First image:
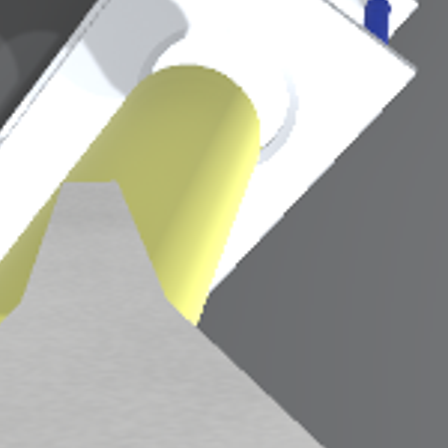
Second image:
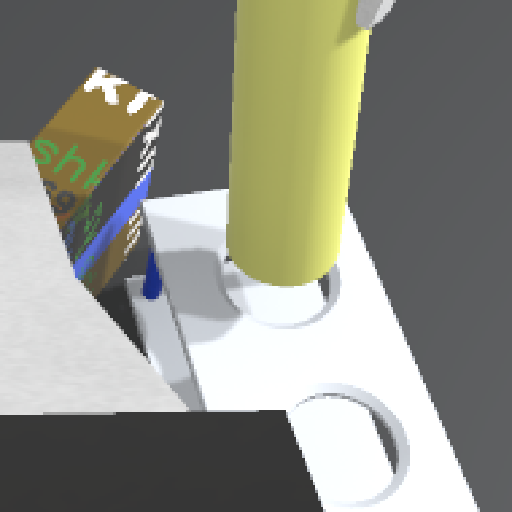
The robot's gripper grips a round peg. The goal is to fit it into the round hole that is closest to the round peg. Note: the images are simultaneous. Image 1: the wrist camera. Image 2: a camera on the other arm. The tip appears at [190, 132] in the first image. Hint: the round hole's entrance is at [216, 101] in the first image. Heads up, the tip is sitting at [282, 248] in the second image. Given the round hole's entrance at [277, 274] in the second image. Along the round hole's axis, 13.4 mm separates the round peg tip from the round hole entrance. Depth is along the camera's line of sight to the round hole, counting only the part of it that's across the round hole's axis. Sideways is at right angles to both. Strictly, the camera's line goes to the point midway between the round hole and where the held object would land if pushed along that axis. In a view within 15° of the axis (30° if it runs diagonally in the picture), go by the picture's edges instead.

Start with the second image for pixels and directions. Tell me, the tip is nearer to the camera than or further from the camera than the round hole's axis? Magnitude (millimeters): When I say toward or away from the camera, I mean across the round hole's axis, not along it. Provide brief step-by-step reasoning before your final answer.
The second image: tip at [282, 248], round hole at [277, 274]
The first image: tip at [190, 132], round hole at [216, 101]
Let g be the gap along the axis, d the offset away from the second image's camera, and s the offset to the right in the second image
s ≈ -0.9 mm
In the second image it looks 5.8 mm out along the axis: 0.58 g + 0.82 d = 5.8
In the first image it looks 6.3 mm out along the axis: 0.43 g - 0.54 d + 0.73 s = 6.3
Solving: g = 13.3 mm, d = -2.3 mm
Answer: Nearer, 2.3 mm

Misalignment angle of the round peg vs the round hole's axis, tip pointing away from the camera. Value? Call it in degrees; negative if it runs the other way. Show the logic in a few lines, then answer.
If it were straight, the round peg would be seen about 37° from end-on
It's seen about 40° from end-on
Its back end leans 40 - 37 = 3° further from the camera, so its tip points nearer to the camera
Answer: -3

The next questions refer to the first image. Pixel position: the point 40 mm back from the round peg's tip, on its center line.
[148, 208]

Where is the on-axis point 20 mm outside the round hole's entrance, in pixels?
[199, 150]

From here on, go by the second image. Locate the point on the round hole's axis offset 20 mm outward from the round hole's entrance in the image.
[294, 225]

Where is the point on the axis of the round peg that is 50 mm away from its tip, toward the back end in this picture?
[297, 85]

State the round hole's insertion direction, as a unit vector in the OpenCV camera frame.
[-0.04, 0.60, 0.80]

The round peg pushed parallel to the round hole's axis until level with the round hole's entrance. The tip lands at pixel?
[270, 281]

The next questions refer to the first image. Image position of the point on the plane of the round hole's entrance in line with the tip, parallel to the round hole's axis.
[202, 100]
